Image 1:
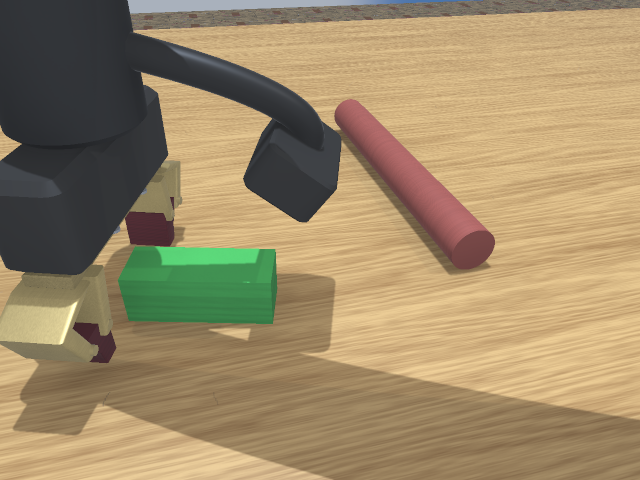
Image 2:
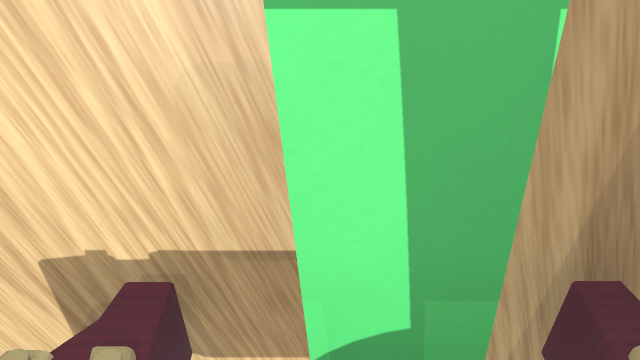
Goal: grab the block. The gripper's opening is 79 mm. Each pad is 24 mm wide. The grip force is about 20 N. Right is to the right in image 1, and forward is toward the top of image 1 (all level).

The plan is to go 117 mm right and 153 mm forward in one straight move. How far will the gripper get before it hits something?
About 28 mm
